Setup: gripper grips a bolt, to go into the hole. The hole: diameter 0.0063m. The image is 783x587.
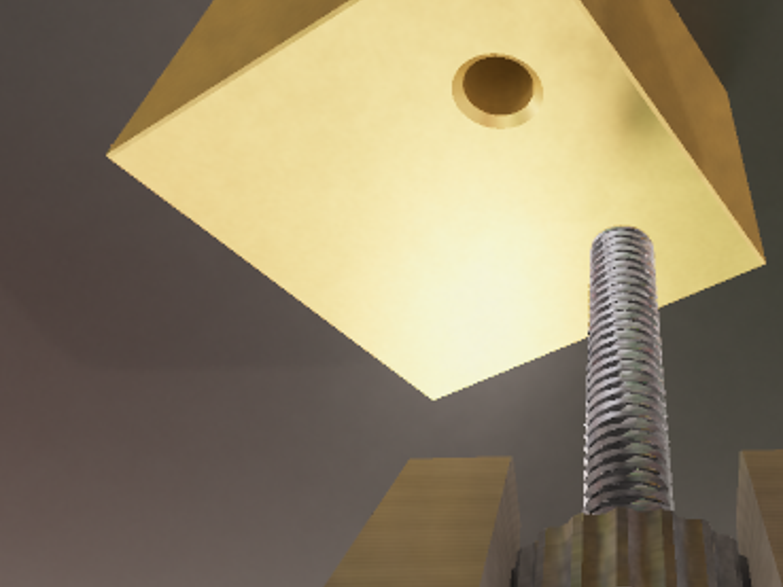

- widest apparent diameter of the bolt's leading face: 63 px
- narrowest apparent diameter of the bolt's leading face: 49 px
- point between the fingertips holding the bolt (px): (627,487)
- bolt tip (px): (622,248)
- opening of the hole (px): (497,92)
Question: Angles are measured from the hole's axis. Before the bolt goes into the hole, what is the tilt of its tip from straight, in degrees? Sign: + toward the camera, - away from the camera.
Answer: -6°
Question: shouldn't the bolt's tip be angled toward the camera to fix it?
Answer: yes
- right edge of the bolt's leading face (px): (653,250)
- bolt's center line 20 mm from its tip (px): (626,425)
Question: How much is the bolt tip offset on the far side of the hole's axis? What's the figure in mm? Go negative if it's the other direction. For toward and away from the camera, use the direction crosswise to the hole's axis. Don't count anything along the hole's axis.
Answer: 11
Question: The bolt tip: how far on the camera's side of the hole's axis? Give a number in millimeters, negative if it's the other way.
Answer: -11
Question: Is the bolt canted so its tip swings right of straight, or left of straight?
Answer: Right
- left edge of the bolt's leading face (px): (590,247)
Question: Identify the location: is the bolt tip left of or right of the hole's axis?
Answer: right
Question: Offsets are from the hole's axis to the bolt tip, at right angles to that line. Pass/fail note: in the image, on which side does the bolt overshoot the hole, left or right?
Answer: Right
